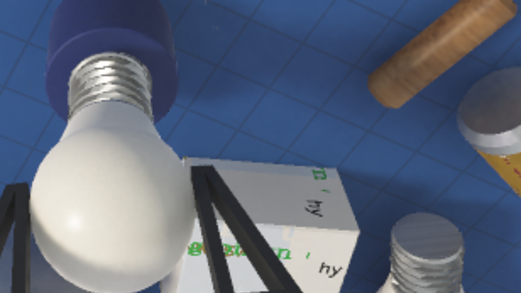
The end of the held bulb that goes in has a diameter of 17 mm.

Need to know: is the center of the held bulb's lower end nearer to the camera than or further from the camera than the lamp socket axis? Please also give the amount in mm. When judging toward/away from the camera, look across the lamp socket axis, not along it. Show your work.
Leading end at (109, 82), lamp socket at (111, 85)
Gap along the axis ≈ 2.7 mm
Pushed straight in, it lands at (109, 75)
Its miss has a component of 10.5 px nearer to the camera
Scale that way ≈ 3.87 px/mm
Offset = 10.5 / 3.87 = 2.7 mm
Final answer: Nearer, 2.7 mm

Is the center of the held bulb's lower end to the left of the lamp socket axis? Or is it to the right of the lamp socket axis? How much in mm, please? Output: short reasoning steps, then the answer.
Leading end at (109, 82), lamp socket at (111, 85)
Gap along the axis ≈ 2.7 mm
Pushed straight in, it lands at (109, 75)
Its miss has a component of 2.1 px to the left
Scale that way ≈ 4.71 px/mm
Offset = 2.1 / 4.71 = 0.4 mm
Final answer: Left, 0.4 mm

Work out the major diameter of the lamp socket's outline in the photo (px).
82 px

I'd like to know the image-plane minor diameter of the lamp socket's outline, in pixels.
66 px

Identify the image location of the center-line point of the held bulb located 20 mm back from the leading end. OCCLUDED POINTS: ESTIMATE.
(110, 147)

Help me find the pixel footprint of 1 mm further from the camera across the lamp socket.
3.8

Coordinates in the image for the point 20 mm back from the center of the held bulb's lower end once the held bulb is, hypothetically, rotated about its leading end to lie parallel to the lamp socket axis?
(110, 145)

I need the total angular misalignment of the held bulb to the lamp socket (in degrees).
1°
